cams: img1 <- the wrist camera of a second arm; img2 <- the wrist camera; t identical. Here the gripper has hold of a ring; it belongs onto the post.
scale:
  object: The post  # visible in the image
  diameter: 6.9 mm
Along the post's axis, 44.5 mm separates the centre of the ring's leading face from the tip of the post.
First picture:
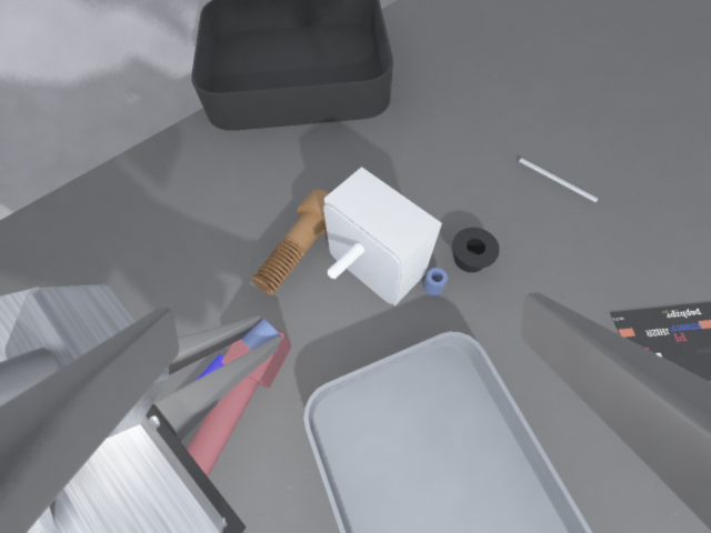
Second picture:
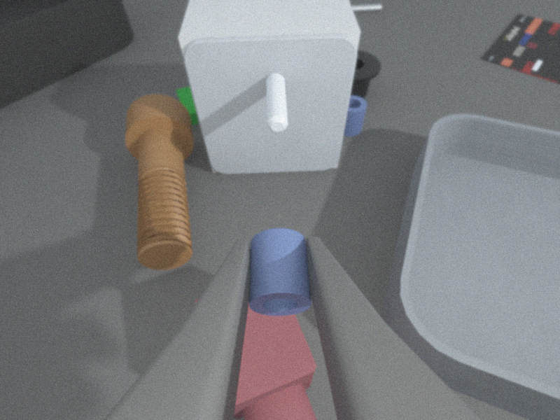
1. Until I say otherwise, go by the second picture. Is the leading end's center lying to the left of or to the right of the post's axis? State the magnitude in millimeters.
1.2 mm left
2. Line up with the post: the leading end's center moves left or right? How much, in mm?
1.2 mm right
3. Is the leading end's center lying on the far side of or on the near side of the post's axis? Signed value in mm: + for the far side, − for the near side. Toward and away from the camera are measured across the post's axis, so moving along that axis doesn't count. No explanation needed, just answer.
1.0
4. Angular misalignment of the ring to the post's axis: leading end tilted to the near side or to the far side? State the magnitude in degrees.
1 degree to the near side
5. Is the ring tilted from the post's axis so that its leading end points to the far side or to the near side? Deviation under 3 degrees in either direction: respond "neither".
neither
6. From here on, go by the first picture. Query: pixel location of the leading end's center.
(272, 327)
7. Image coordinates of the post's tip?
(330, 275)
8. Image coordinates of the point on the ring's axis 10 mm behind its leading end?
(258, 340)
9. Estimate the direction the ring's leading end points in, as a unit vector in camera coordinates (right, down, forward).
[0.69, -0.65, 0.31]
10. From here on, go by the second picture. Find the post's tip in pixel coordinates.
(277, 126)
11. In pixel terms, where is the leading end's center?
(278, 242)
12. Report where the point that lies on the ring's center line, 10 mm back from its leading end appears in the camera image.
(279, 278)
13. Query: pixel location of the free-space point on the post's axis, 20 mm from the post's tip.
(279, 170)
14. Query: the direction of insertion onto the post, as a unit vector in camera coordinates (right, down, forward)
[-0.04, -0.80, 0.60]
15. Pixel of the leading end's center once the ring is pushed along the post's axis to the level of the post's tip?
(274, 129)
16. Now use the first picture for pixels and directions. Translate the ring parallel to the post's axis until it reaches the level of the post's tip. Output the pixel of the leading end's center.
(328, 275)
